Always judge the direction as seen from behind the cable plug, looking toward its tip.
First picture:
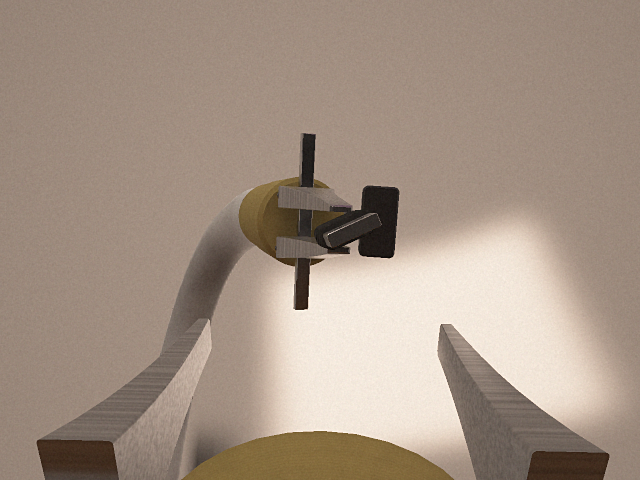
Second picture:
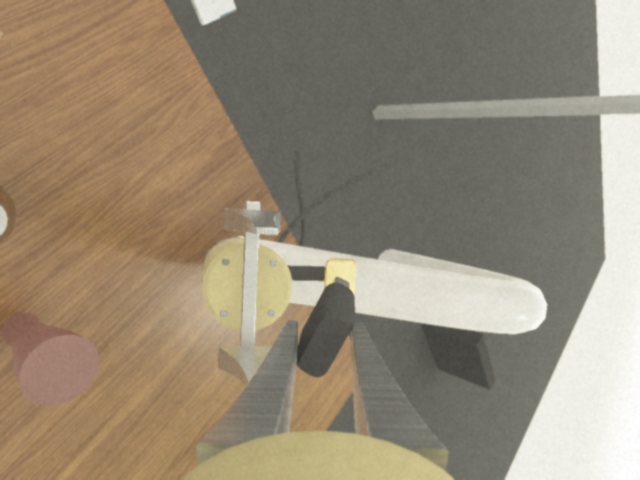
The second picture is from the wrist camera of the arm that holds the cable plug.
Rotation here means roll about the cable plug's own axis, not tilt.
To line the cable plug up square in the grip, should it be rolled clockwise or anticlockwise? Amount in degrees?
anticlockwise, 26 degrees

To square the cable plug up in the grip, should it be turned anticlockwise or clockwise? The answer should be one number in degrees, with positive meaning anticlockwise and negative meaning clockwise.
26

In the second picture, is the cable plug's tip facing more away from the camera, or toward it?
away
